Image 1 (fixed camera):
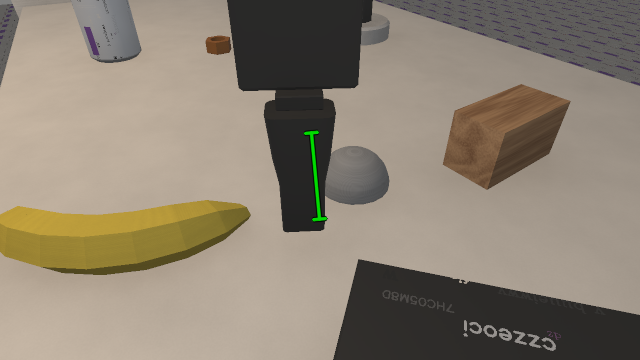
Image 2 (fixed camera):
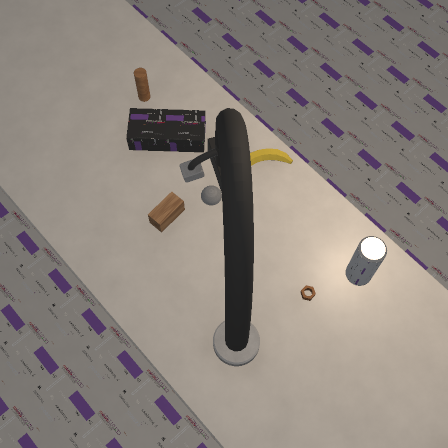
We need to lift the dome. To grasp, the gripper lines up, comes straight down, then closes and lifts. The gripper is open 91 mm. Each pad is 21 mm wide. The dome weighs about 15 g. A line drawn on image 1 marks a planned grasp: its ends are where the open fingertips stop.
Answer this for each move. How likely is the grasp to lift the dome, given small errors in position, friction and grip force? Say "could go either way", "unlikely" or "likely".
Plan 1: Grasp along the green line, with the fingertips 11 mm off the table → unlikely
